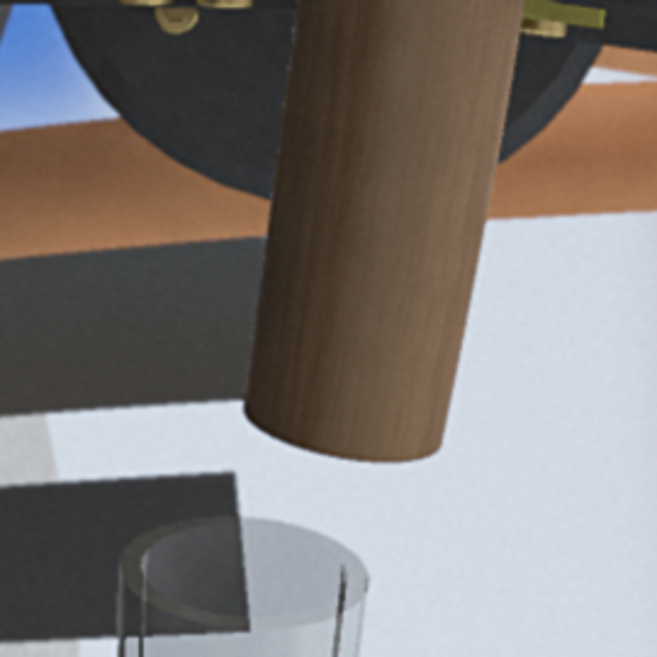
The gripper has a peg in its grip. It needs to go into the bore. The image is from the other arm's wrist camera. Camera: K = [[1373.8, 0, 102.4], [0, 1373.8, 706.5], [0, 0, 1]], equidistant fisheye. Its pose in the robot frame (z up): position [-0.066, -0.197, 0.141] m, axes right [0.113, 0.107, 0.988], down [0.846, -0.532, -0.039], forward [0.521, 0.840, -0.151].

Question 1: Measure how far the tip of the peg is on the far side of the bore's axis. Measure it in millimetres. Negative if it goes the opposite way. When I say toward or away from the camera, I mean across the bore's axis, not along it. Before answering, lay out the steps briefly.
Tip at x=342, y=422, bore at x=244, y=568
Gap along the axis ≈ 9.6 mm
Pushed straight in, it lands at x=329, y=555
Its miss has a component of 20.0 px away from the camera
Scale that way ≈ 6.59 px/mm
Offset = 20.0 / 6.59 = 3.0 mm
So: 3.0
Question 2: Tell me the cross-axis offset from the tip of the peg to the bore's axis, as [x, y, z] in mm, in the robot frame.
[-0.7, -2.7, -5.7]
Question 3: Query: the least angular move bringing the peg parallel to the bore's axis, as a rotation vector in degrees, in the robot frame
[0, -4, 0]
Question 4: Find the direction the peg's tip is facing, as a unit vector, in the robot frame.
[0.98, 0.00, -0.20]
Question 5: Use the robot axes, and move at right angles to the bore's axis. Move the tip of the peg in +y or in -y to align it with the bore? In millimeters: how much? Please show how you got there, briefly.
Move right ≈ -5.6 mm, along [0.13, -0.05, 0.99]
Move away from the camera ≈ -3.0 mm, along [0.01, 1.00, 0.05]
y: -5.6 × -0.05 + -3.0 × 1.0 = -2.7 mm
So: 2.7 mm -y
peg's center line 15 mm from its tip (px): x=380, y=196
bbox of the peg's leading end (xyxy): [242, 386, 442, 463]
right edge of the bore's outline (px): x=347, y=577
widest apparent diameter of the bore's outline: 205 px
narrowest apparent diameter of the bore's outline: 92 px
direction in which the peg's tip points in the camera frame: [-0.09, 0.84, 0.54]
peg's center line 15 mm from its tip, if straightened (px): x=362, y=194
